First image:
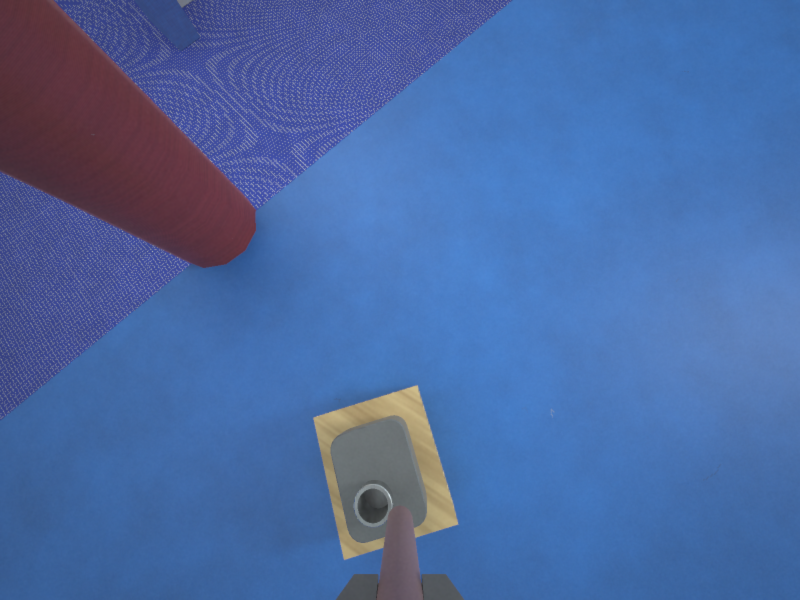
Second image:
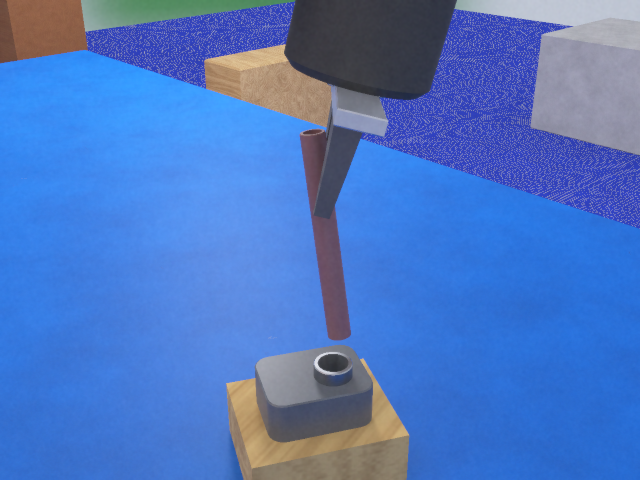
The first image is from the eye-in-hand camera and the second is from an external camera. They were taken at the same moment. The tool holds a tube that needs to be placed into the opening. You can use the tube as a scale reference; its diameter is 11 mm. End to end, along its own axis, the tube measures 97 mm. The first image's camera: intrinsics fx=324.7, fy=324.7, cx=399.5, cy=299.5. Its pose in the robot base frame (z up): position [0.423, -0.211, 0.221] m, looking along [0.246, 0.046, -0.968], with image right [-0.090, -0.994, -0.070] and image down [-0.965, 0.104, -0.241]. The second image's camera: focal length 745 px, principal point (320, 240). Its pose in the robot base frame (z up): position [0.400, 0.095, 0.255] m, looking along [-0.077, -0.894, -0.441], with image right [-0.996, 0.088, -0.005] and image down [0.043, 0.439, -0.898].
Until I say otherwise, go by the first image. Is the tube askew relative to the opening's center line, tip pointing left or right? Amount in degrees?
left, 2 deg
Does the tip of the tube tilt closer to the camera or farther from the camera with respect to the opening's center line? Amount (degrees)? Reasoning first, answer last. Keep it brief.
Tip at (399, 520)
50 mm back along its center line: (399, 568)
If it were straight, that would be at (387, 594)
The difference has a component of 27.7 px closer to the camera
At about 4.06 px/mm, that's 27.7 / 4.06 = 6.8 mm
Its tail end leans asin(6.8 / 50) = 8° that way, so its tip points farther from the camera
So: farther, 8 deg
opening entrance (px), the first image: (372, 505)
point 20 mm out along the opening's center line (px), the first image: (365, 524)
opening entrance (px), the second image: (333, 362)
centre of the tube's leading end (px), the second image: (339, 334)
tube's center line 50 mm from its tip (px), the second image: (326, 235)
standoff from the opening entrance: 6.7 mm
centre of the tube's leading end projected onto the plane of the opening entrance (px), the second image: (339, 346)
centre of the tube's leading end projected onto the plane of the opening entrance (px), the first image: (401, 514)
